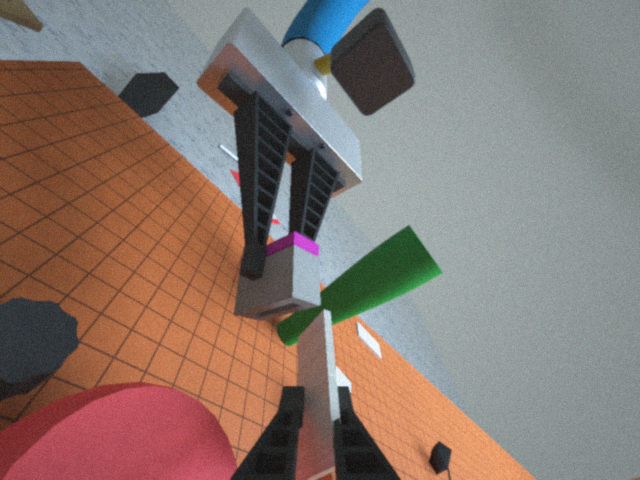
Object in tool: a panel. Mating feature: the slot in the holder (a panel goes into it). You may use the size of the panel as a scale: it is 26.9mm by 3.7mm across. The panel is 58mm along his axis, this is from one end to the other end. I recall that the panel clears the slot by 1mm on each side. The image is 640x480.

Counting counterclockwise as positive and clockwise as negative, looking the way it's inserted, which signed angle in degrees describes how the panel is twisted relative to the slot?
19°
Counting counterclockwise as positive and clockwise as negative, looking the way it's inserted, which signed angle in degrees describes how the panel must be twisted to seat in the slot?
-19°
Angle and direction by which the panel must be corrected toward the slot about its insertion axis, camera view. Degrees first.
19° clockwise
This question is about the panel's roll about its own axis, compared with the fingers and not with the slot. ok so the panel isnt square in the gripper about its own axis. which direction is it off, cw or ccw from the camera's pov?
cw
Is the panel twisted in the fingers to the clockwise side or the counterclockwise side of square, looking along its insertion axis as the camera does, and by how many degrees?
the clockwise side, 29 degrees
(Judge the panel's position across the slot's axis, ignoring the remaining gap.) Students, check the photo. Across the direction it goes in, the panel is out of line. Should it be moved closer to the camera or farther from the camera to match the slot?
Closer
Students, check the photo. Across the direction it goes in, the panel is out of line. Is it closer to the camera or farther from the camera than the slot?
Farther
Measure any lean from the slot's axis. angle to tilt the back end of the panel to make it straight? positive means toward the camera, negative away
-21°
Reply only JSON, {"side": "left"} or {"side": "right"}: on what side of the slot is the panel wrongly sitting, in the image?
{"side": "right"}
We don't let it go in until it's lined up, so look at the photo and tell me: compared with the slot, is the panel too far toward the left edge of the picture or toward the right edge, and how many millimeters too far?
Toward the right edge, 18.7 mm
